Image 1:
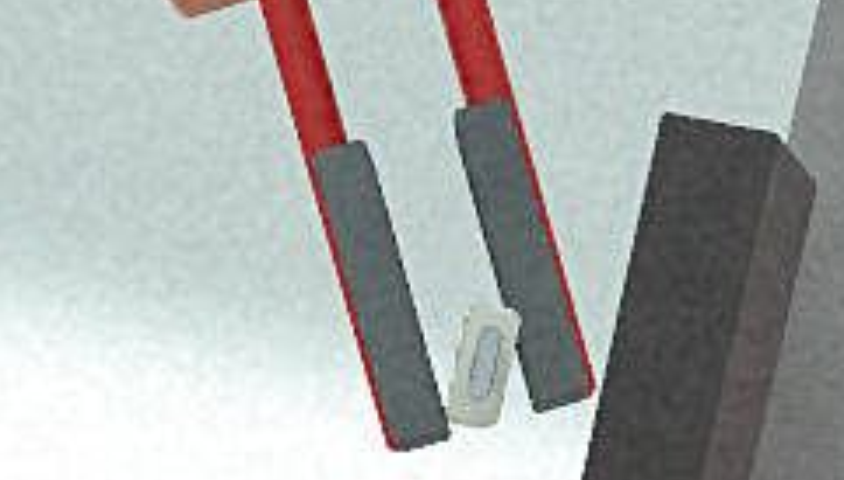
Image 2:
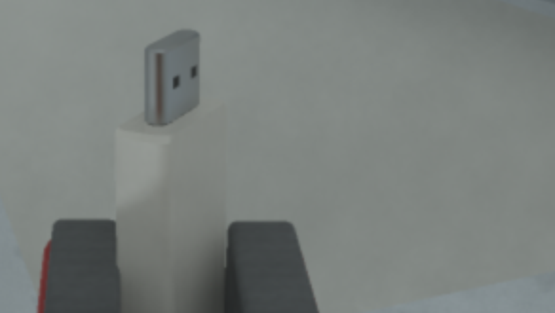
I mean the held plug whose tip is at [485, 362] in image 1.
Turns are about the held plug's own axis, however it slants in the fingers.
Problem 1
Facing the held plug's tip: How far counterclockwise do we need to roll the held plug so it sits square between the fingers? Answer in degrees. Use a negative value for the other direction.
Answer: 28
